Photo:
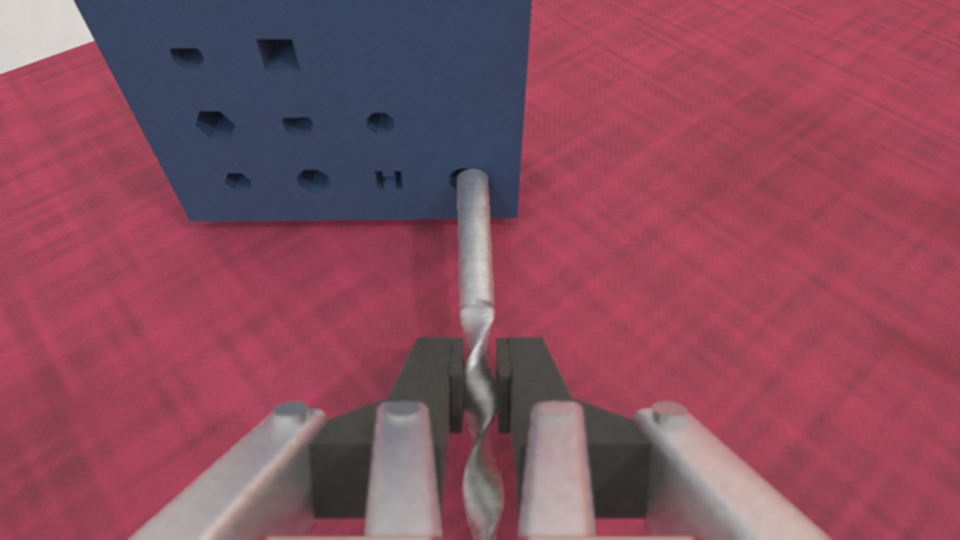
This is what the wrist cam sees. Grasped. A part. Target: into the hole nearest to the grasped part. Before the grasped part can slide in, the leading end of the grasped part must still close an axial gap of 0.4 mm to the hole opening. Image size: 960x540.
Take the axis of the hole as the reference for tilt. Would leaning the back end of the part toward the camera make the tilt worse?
No
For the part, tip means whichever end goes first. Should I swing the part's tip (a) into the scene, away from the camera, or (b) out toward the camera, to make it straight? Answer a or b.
a
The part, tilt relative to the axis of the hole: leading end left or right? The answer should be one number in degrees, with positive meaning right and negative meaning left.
-1
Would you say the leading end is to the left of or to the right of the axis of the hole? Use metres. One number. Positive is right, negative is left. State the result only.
0.002
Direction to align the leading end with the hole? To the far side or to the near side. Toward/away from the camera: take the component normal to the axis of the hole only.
Far side
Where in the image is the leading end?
(472, 177)
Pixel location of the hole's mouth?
(464, 179)
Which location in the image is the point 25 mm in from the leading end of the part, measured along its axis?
(475, 268)
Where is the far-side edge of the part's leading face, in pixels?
(472, 185)
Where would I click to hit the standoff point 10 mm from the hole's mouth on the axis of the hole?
(464, 211)
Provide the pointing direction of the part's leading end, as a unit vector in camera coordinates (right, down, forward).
[-0.03, -0.84, 0.55]
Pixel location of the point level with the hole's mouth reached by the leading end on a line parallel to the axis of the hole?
(472, 176)
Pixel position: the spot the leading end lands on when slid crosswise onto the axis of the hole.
(464, 181)
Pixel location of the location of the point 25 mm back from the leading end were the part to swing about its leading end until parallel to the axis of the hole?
(473, 261)
